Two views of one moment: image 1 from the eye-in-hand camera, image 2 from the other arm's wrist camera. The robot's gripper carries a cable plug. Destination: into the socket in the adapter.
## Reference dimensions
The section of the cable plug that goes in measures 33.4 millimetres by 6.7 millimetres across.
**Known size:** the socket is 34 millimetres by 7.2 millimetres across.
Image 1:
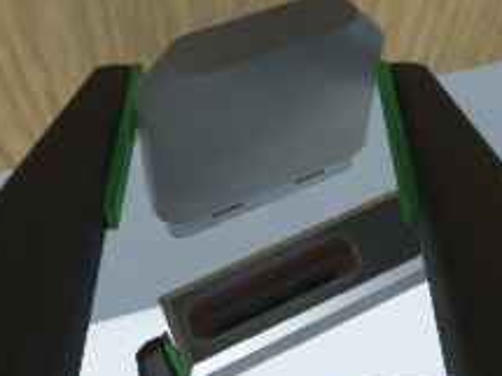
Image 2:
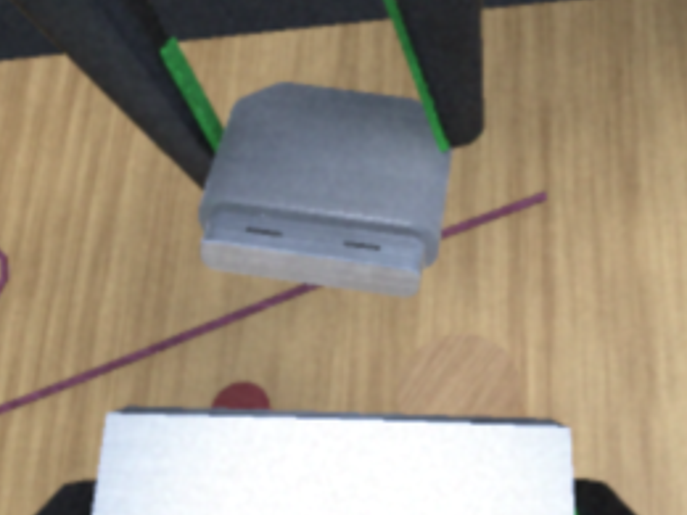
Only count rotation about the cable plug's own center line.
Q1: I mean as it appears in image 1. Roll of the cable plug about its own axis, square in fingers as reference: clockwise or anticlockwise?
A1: anticlockwise
